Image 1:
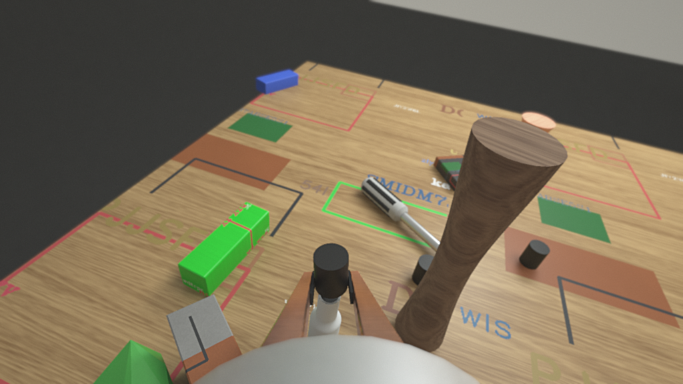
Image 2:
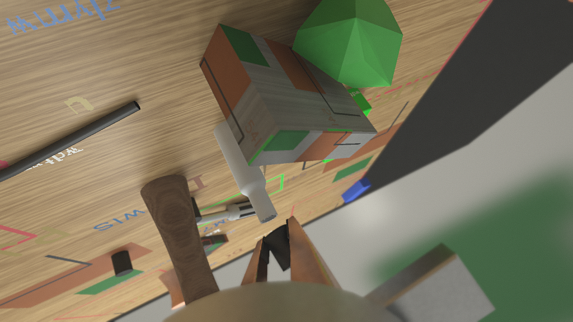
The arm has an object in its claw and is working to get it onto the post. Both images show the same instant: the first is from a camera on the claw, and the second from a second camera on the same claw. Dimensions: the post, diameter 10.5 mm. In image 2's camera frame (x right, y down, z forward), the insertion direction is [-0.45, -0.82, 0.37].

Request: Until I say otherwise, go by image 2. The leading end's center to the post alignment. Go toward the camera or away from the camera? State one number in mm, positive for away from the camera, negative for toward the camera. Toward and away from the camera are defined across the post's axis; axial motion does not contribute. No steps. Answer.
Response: 0.1

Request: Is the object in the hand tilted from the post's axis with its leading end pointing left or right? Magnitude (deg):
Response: left, 7°
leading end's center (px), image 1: (331, 284)
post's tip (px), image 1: (329, 294)
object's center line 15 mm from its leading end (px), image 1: (331, 262)
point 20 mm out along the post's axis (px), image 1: (334, 267)
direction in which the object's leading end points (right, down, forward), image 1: [-0.01, 0.78, 0.62]
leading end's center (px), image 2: (275, 231)
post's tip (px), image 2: (269, 219)
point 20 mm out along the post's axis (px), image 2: (285, 253)
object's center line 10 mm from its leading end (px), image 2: (285, 248)
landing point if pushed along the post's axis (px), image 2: (269, 219)
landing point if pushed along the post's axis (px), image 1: (329, 294)
